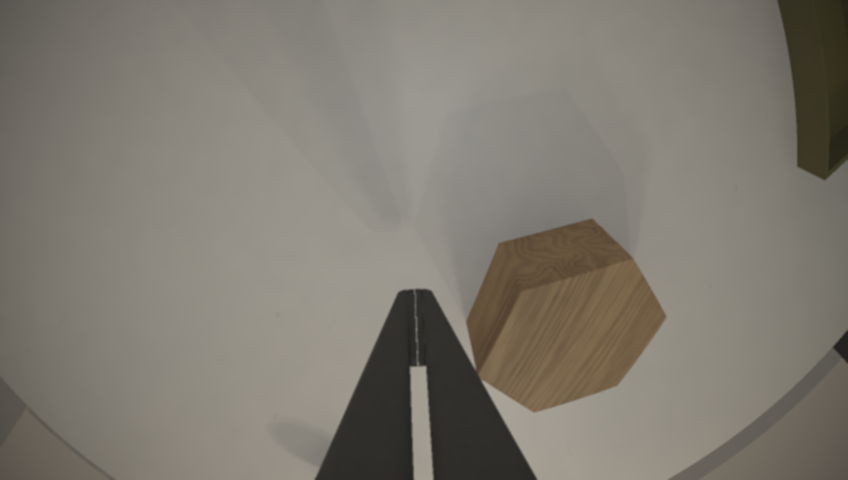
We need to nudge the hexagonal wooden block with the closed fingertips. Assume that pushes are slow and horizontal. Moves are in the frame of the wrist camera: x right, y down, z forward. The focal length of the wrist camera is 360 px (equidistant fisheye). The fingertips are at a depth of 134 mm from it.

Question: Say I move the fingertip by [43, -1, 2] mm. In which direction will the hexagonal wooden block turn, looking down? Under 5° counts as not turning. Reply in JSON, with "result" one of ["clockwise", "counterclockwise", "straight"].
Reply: {"result": "clockwise"}

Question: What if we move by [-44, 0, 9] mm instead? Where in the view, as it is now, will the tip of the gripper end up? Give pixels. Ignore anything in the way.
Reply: [309, 288]

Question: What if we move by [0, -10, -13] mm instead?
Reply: [413, 269]

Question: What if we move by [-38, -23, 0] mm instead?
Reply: [316, 230]
